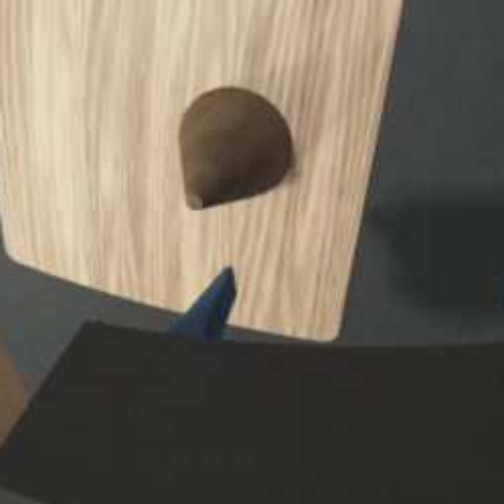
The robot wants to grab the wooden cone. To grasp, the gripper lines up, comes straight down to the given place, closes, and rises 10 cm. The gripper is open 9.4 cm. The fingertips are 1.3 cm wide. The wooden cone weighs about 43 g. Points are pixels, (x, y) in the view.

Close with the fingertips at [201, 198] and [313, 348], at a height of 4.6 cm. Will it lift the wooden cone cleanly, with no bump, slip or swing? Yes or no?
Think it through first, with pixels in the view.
Way in: a finger hits the wooden cone at [195, 209].
Answer: No
